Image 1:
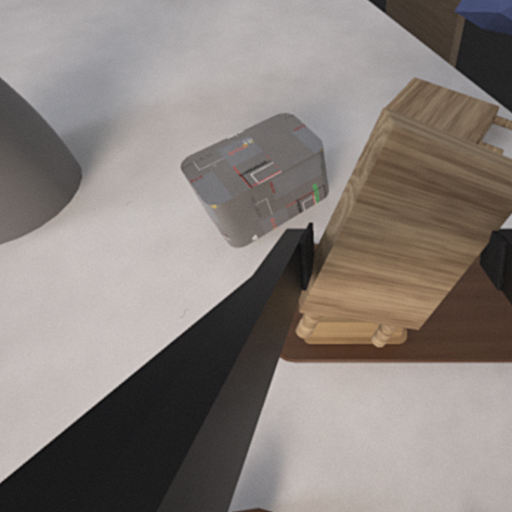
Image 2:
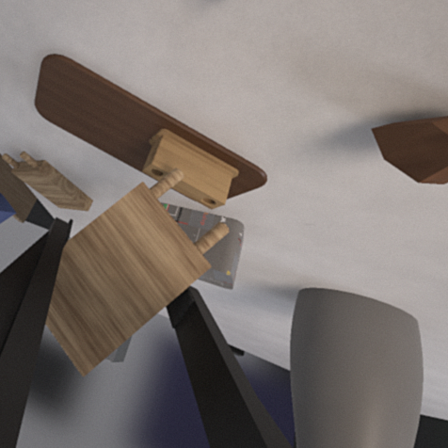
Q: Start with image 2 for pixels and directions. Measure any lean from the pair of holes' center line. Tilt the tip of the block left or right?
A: Left
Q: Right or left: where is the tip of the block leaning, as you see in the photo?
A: right
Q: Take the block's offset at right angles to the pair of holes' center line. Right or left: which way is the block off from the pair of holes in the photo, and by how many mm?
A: Right, 8 mm
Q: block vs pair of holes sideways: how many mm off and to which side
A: 8 mm, right
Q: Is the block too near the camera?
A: Yes
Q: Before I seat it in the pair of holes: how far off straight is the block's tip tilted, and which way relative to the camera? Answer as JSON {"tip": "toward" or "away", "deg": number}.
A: {"tip": "toward", "deg": 7}
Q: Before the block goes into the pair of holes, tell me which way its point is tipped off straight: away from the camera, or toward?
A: Toward
